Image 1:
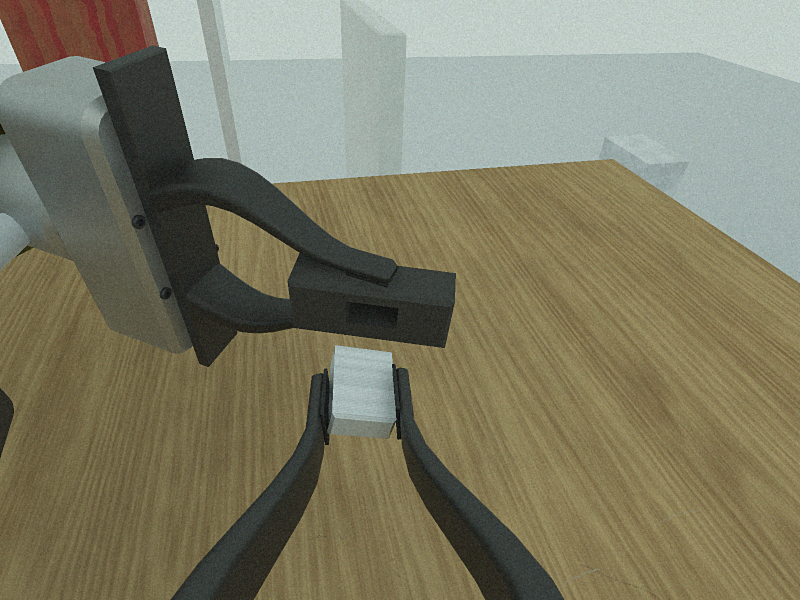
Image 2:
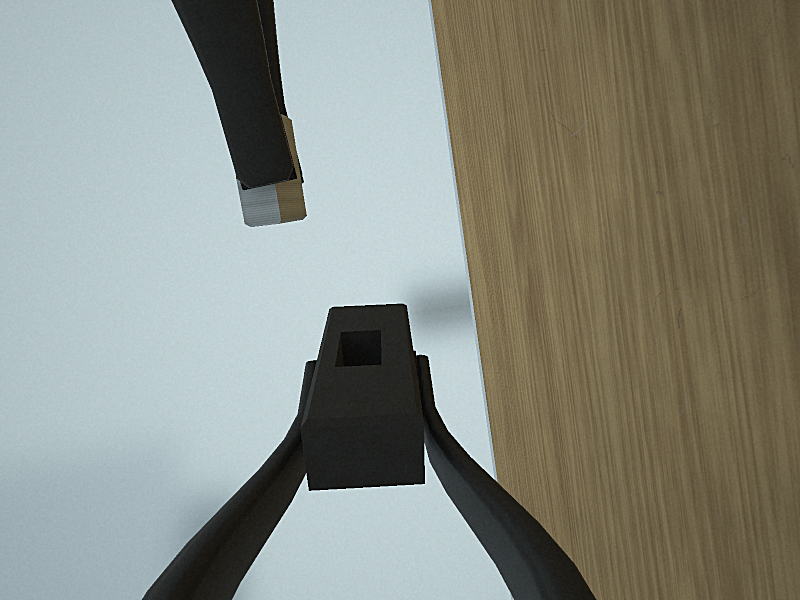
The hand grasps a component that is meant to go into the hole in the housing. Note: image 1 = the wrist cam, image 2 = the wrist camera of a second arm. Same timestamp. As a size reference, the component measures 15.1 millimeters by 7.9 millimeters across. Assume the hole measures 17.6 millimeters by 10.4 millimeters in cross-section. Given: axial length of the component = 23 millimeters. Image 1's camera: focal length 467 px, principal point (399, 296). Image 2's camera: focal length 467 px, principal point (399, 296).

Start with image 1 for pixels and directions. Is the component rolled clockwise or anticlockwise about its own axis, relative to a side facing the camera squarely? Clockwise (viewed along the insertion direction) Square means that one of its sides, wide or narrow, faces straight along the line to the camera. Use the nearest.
clockwise
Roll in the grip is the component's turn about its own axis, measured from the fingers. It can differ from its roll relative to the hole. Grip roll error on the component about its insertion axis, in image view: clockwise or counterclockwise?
clockwise
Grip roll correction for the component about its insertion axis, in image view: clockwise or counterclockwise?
counterclockwise
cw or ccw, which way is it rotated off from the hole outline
cw
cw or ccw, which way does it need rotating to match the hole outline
ccw
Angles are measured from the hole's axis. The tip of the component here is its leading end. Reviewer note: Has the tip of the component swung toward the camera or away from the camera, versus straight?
The tip has swung 5.8° away from the camera.
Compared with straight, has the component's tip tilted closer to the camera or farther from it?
Farther from the camera.
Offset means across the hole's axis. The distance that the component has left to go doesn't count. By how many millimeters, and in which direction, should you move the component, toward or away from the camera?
15.7 mm away from the camera
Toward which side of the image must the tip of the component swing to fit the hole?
Right
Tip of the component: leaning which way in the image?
Left
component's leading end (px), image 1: (360, 356)
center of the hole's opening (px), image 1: (371, 315)
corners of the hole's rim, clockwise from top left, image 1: (345, 301), (398, 308), (396, 329), (346, 322)
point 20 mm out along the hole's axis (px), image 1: (361, 361)
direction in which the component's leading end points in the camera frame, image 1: [-0.08, -0.63, 0.77]
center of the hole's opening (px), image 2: (359, 347)
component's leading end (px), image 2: (278, 223)
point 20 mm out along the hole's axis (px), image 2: (353, 268)
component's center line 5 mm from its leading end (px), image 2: (274, 199)
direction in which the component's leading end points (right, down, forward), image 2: [0.12, 0.97, 0.20]
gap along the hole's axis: 30.5 mm
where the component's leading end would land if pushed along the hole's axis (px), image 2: (294, 347)
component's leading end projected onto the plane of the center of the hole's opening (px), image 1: (377, 281)
